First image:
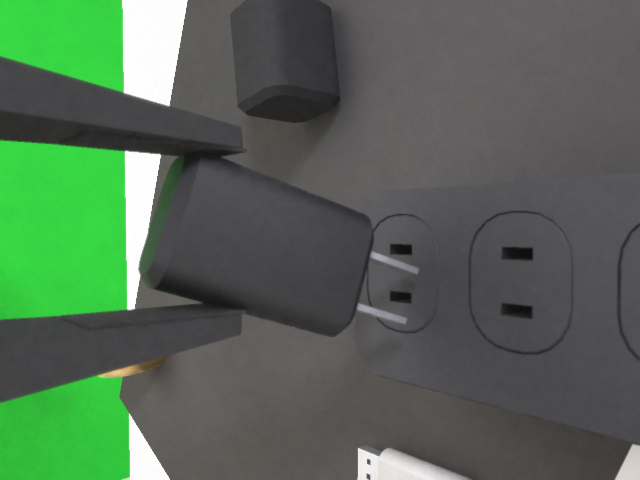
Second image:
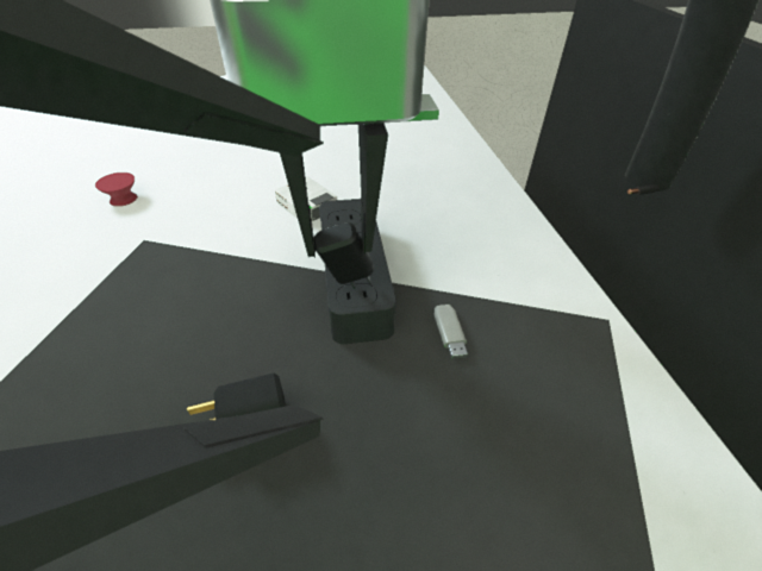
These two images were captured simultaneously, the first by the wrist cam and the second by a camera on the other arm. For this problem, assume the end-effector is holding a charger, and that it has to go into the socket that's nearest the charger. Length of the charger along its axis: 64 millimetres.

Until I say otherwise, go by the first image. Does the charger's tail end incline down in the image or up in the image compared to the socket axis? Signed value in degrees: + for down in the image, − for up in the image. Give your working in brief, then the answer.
Tip at x=406, y=295
50 mm back along its center line: x=223, y=235
If it were straight, that would be at x=236, y=313
The difference has a component of 80.7 px up in the image
At about 4.89 px/mm, that's 80.7 / 4.89 = 16.5 mm
Its tail end leans asin(16.5 / 50) = 19° that way, so its tip points down in the image
Answer: -19

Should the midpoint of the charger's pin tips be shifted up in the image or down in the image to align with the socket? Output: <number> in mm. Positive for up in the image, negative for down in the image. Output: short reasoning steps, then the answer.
Tip at x=406, y=295, socket at x=400, y=273
Gap along the axis ≈ 5.4 mm
Pushed straight in, it lands at x=420, y=294
Its miss has a component of 22.5 px down in the image
Scale that way ≈ 3.83 px/mm
Offset = 22.5 / 3.83 = 5.9 mm
Answer: 5.9

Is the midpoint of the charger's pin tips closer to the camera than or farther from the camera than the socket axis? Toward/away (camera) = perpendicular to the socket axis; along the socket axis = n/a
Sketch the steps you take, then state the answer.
The first image: tip at x=406, y=295, socket at x=400, y=273
The second image: tip at x=362, y=283, socket at x=356, y=295
Let g be the gap along the axis, d the offset away from the first image's camera, and s the offset downward in the first image
s ≈ 5.9 mm
In the first image it looks -0.9 mm out along the axis: 0.67 g + 0.75 d - 0.02 s = -0.9
In the second image it looks 8.9 mm out along the axis: 0.7 g - 0.69 d + 0.15 s = 8.9
Solving: g = 5.5 mm, d = -6.0 mm
Answer: Closer

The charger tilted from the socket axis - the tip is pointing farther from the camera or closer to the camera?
Closer
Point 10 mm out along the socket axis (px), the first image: x=374, y=275
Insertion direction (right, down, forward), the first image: [0.76, -0.01, 0.65]
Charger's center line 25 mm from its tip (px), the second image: x=351, y=266
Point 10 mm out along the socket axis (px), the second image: x=356, y=285
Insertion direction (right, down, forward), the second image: [-0.01, 0.71, 0.70]
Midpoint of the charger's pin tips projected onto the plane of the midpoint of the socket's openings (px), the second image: x=362, y=288

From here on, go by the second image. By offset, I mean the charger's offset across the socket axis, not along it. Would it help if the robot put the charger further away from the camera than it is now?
No

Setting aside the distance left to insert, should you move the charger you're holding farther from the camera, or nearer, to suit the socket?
Nearer

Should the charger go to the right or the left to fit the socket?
It should go to the left.

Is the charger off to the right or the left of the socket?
It's off to the right.

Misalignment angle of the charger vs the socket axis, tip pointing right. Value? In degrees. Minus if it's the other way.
16

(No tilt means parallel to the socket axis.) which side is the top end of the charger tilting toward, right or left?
left
